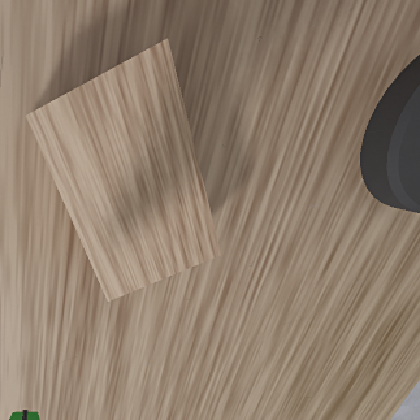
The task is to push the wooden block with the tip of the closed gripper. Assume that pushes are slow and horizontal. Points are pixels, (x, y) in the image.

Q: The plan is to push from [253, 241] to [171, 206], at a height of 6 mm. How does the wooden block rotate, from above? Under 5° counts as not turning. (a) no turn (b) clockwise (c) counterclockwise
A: b
